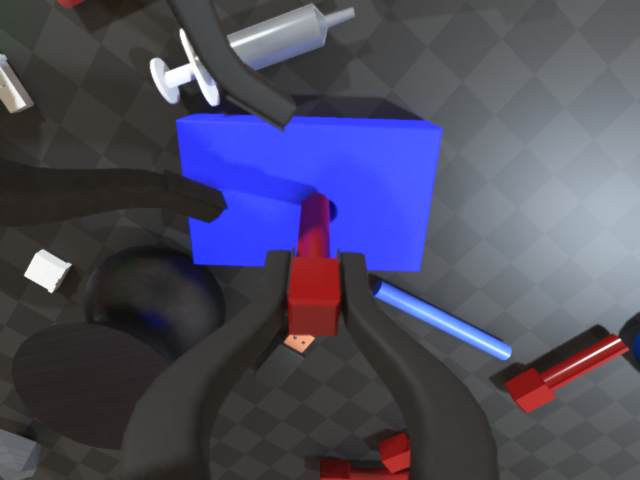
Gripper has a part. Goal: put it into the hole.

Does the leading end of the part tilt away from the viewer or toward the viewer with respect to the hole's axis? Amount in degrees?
toward, 10 deg
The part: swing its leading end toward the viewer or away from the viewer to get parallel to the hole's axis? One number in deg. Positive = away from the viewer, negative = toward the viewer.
10
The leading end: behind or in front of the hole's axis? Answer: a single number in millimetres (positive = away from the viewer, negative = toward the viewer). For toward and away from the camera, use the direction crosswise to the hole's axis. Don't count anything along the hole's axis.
-5
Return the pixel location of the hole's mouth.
(323, 211)
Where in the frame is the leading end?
(317, 203)
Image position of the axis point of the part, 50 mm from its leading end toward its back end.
(314, 291)
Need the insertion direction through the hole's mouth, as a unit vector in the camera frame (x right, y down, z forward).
[0.02, -0.42, 0.91]
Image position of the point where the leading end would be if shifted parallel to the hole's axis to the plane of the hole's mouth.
(317, 199)
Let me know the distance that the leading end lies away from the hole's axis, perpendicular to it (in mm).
5 mm
